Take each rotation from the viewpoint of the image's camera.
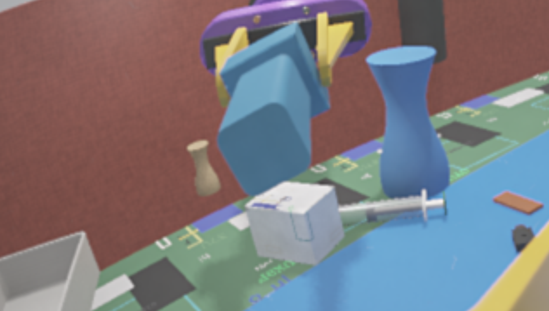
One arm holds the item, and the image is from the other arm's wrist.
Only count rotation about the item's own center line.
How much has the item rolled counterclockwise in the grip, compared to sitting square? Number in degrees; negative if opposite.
+17
